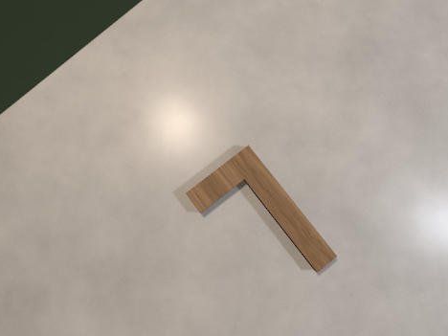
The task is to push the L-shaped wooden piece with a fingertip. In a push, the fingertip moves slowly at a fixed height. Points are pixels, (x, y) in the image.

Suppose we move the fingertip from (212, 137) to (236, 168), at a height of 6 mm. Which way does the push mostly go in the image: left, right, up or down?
down

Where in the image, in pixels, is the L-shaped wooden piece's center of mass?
(262, 201)

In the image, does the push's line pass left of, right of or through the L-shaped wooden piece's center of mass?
Through it

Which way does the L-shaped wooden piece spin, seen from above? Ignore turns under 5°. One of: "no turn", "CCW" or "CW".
no turn
